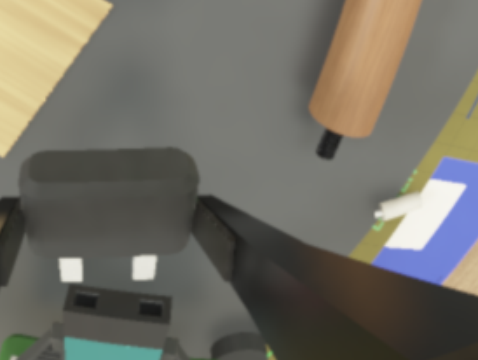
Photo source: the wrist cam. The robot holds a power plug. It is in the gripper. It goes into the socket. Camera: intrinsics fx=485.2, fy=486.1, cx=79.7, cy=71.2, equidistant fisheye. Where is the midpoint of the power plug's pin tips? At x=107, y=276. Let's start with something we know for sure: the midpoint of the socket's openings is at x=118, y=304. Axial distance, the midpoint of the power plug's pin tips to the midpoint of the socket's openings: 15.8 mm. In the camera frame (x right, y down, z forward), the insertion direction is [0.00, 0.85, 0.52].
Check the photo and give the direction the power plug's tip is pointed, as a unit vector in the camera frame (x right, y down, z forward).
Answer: [0.03, 0.86, 0.51]
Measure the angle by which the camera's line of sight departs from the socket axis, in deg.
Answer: 31
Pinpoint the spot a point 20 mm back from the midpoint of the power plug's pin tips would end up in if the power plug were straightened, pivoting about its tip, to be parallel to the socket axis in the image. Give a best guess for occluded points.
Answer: x=110, y=237
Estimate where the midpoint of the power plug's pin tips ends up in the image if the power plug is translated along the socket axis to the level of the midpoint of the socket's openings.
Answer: x=105, y=302
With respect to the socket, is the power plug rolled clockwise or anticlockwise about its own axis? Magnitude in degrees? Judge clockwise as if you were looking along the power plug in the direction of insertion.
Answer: 11 deg anticlockwise
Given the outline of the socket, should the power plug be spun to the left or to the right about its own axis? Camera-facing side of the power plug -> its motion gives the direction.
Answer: left
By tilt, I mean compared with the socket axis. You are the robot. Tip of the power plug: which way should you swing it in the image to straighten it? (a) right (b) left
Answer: b
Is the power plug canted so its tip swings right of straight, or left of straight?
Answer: Right
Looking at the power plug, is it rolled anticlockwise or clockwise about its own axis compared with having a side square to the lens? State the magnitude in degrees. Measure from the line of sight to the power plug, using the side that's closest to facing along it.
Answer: 3 deg anticlockwise
